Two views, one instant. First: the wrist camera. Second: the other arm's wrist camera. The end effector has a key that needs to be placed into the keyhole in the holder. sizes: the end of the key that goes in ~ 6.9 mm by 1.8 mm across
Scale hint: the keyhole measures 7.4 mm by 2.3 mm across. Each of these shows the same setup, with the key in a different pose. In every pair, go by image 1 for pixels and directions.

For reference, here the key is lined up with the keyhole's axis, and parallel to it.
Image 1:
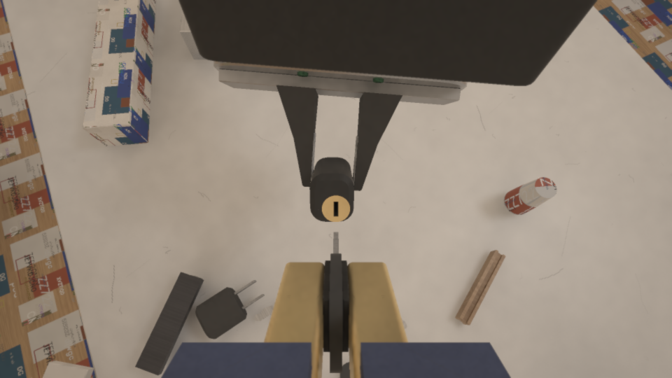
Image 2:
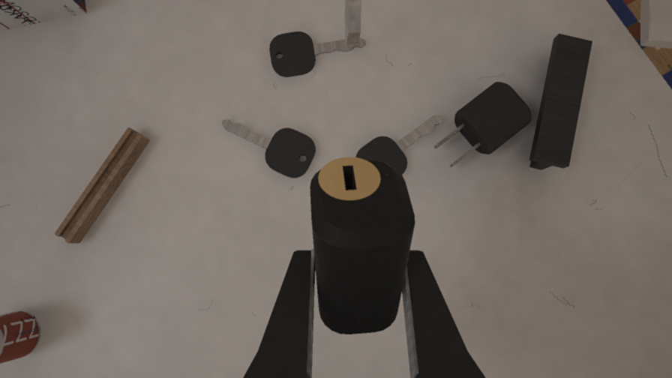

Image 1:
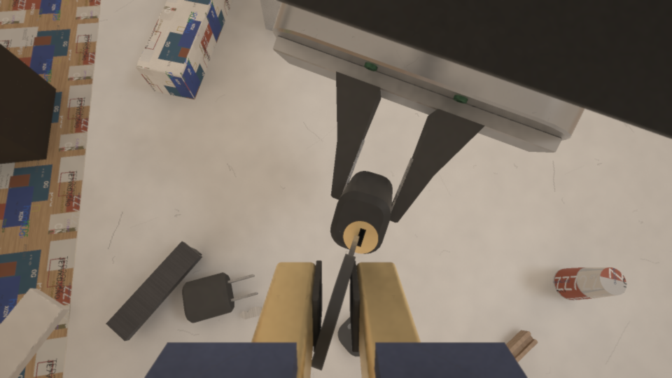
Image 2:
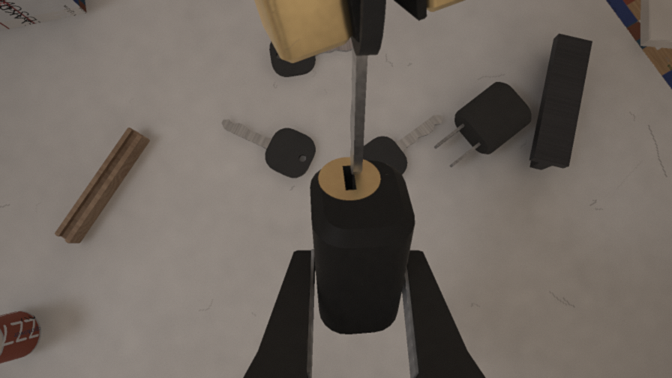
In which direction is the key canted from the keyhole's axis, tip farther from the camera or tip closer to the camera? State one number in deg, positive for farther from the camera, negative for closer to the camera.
0.0
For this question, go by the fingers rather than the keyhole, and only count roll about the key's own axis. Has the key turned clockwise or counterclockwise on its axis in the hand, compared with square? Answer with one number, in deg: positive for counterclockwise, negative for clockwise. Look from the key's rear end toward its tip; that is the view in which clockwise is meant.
-14.6
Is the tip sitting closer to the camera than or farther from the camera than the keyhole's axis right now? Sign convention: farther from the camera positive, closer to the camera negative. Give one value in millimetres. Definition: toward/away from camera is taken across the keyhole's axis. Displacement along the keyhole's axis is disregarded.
1.8
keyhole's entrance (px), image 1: [360, 237]
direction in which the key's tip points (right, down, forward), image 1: [0.18, -0.26, 0.95]
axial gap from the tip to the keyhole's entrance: 0.1 mm

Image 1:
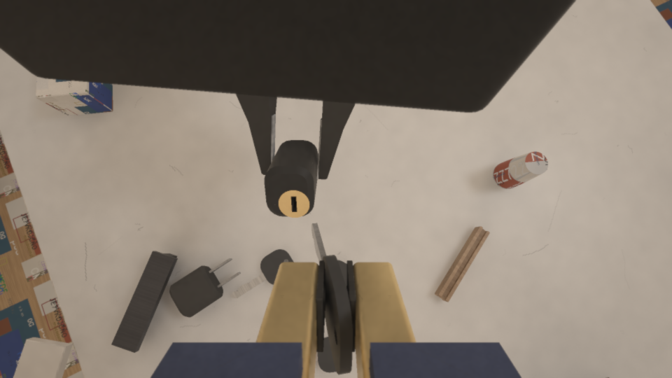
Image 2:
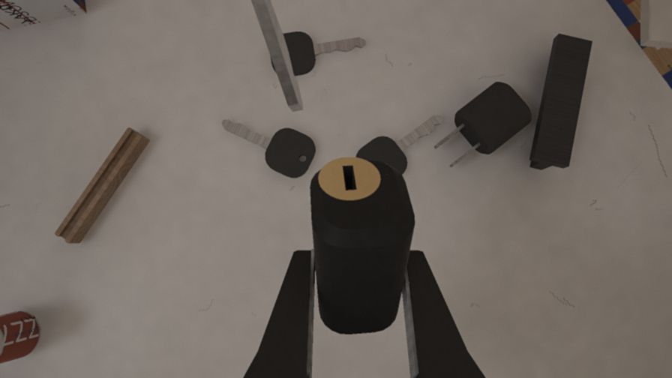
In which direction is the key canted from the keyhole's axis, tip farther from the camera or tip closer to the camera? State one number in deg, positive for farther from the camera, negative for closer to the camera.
2.7
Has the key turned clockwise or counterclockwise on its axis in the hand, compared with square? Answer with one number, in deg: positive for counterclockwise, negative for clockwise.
0.1
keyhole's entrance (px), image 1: [294, 204]
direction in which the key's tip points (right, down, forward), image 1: [-0.19, -0.41, 0.89]
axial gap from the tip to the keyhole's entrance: 18.0 mm

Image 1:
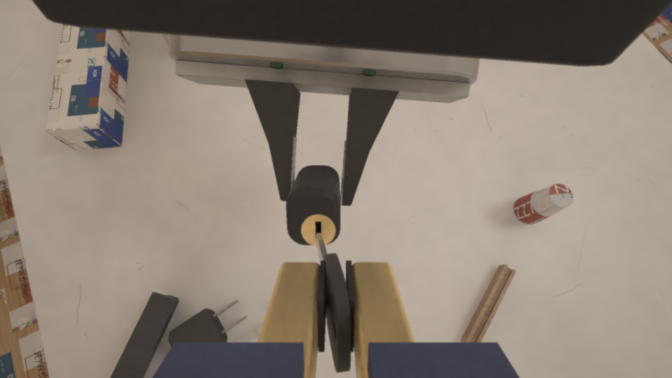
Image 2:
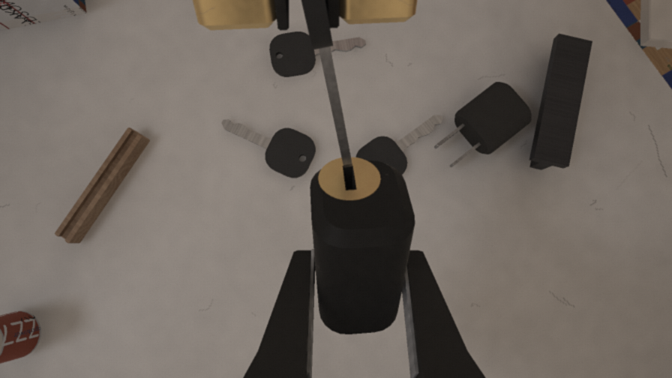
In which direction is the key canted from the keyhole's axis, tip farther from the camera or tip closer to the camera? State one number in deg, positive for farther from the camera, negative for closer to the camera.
1.5
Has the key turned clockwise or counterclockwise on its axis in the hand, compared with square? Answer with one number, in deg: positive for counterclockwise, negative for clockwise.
1.0
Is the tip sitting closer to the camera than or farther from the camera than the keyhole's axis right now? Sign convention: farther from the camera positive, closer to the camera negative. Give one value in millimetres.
2.3
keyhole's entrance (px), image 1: [318, 230]
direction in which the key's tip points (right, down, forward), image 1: [-0.15, -0.28, 0.95]
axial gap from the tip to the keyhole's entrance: 1.9 mm
